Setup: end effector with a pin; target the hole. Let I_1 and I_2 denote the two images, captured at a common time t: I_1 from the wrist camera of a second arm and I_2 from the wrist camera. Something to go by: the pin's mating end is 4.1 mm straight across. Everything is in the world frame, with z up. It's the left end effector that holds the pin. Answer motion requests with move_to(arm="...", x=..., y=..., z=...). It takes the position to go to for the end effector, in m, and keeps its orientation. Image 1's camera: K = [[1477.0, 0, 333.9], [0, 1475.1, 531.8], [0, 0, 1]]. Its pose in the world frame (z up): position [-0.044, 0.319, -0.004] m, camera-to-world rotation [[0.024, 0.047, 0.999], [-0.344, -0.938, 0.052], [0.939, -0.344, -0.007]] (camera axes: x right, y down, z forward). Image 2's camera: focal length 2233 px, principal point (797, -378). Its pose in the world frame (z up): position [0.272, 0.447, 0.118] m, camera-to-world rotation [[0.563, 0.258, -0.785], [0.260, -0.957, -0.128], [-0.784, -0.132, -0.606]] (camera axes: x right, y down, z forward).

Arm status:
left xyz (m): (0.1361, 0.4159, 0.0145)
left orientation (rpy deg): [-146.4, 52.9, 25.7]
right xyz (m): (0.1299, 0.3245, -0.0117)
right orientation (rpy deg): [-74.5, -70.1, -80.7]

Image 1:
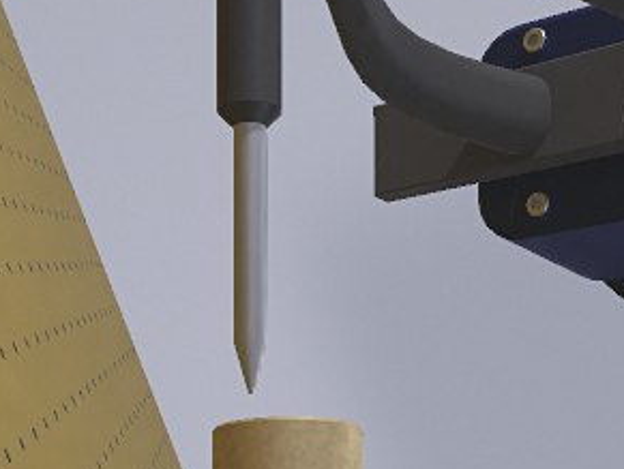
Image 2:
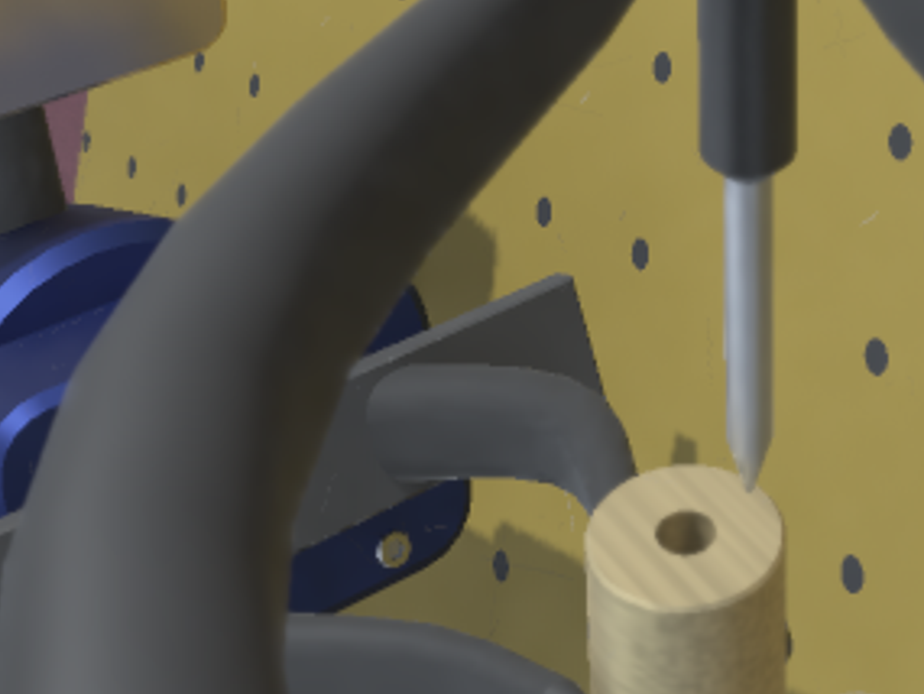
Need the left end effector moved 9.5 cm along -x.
move_to(arm="left", x=0.0411, y=0.4159, z=0.0145)
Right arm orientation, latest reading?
[-74.5, -70.1, -80.7]
